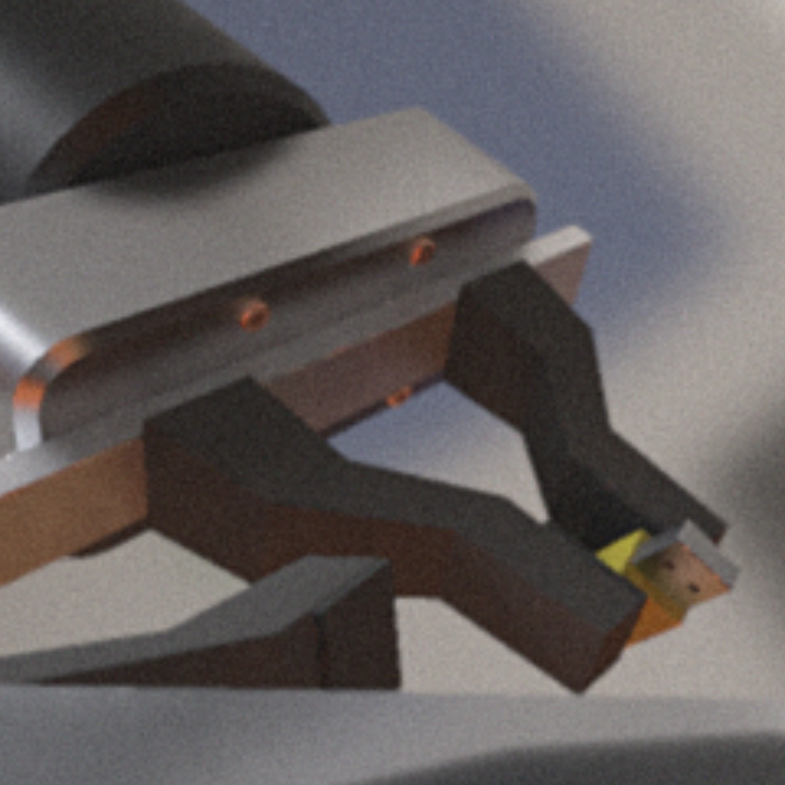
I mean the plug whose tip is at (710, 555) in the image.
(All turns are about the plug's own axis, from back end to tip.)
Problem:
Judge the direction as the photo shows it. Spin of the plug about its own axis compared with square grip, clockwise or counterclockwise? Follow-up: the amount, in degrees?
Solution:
Counterclockwise, 17°
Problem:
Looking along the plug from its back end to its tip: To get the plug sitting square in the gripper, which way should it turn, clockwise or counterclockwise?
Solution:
Counterclockwise
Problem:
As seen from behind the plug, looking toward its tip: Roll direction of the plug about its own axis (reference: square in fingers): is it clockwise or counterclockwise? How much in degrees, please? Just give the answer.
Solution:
Clockwise, 17°
